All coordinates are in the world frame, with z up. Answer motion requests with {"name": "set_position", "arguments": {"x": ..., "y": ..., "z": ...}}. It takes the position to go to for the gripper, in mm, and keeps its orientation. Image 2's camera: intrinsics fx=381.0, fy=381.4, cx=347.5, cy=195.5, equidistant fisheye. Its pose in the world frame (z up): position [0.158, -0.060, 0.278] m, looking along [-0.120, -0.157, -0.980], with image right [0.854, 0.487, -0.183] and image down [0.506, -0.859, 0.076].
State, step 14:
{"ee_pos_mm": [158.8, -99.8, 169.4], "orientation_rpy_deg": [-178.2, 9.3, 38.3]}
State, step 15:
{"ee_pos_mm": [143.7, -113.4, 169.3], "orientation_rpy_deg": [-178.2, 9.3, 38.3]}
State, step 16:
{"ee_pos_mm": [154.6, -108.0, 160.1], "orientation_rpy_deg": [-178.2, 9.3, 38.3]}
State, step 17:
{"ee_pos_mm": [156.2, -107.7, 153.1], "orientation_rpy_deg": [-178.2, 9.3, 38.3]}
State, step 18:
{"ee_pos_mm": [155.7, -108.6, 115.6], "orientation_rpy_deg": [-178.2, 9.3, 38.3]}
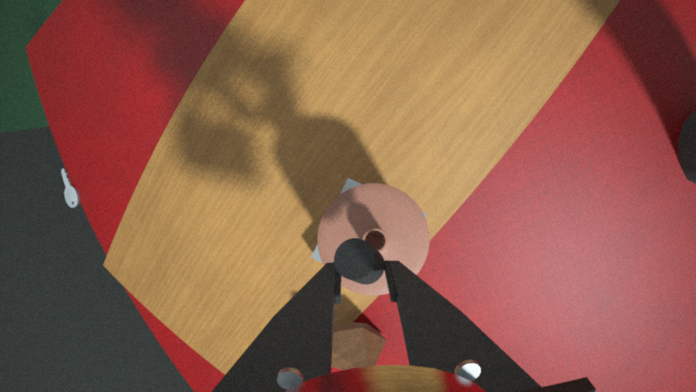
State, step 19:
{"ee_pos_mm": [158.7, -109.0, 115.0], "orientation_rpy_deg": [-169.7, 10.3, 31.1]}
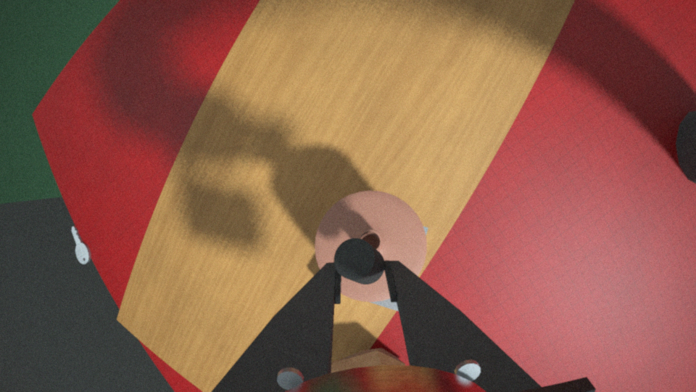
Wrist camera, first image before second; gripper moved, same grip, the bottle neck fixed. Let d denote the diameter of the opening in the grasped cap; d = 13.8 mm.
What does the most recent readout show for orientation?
[-169.7, 10.3, 31.1]
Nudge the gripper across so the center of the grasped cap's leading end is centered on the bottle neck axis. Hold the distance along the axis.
{"name": "set_position", "arguments": {"x": 153.1, "y": -98.3, "z": 110.9}}
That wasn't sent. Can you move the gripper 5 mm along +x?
{"name": "set_position", "arguments": {"x": 163.7, "y": -109.0, "z": 115.0}}
